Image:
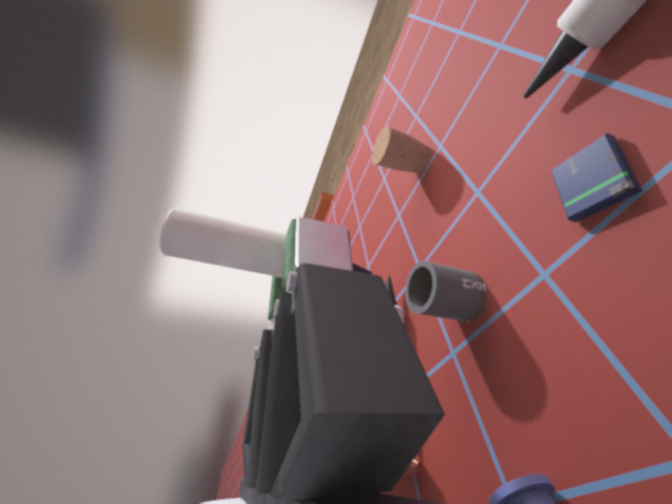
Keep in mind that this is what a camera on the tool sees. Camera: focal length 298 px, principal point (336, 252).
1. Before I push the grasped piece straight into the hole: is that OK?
Yes. It's lined up and straight, so guide it straight in.
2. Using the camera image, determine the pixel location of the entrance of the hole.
(419, 286)
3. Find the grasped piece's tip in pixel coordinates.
(371, 273)
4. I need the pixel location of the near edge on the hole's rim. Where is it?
(432, 289)
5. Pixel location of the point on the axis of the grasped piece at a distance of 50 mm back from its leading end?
(237, 245)
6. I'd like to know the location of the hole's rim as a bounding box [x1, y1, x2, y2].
[408, 266, 432, 308]
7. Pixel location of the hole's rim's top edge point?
(423, 266)
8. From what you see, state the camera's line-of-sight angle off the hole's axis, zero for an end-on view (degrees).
57°
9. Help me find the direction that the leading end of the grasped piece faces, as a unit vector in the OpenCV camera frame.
[0.94, 0.21, 0.28]
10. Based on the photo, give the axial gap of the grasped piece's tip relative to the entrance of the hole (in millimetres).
21.4 mm
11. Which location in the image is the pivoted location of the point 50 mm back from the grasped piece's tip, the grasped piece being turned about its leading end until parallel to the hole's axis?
(237, 246)
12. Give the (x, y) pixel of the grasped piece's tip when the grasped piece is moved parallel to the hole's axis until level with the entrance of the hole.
(419, 283)
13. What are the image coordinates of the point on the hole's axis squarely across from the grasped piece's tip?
(371, 277)
